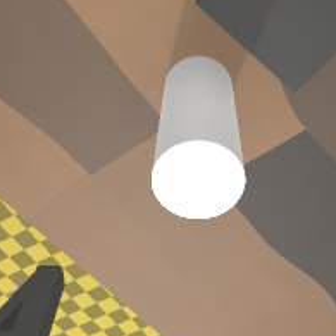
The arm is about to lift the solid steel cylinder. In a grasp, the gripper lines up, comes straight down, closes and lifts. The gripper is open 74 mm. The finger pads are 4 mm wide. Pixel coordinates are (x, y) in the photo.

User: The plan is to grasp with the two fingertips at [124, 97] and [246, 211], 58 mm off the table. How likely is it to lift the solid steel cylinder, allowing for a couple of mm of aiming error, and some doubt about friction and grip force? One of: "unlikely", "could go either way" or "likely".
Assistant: likely
